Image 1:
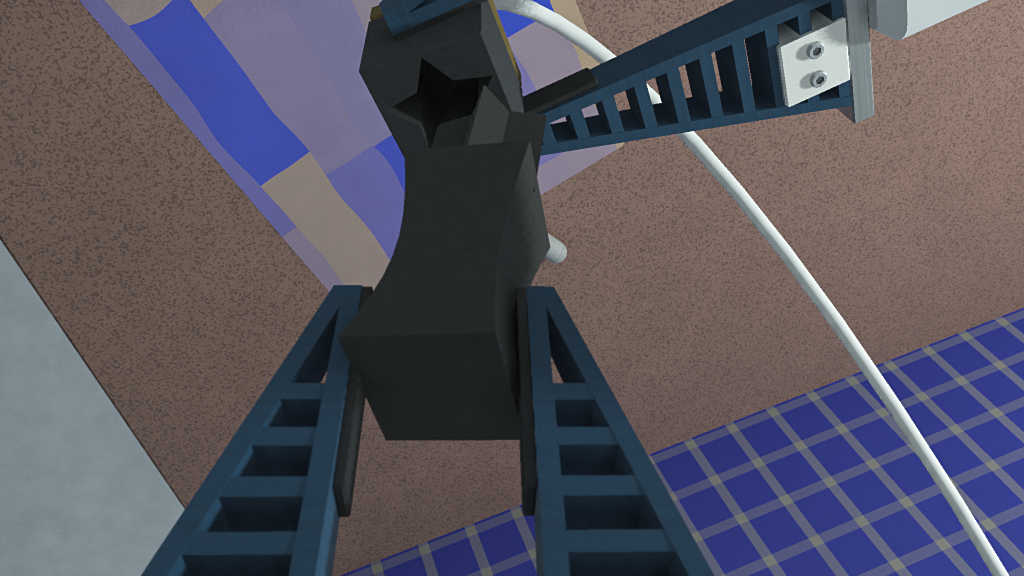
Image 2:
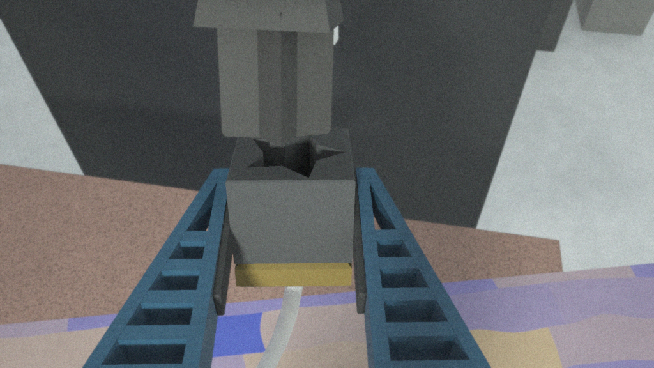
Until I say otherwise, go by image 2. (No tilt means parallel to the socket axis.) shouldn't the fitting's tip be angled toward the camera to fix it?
no
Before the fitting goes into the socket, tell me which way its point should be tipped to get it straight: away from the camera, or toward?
Away
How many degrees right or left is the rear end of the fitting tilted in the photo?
2° right.
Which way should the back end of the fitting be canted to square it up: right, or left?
It should be canted left.
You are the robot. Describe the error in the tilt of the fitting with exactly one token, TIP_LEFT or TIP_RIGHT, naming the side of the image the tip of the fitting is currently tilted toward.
TIP_LEFT
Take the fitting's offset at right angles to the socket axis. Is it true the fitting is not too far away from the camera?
Yes
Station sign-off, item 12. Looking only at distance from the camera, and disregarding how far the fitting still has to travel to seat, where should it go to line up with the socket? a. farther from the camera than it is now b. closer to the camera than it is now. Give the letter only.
a
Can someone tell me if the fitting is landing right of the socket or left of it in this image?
It's landing left of it.
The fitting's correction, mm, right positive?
3.6 mm
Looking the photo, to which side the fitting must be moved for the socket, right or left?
Right
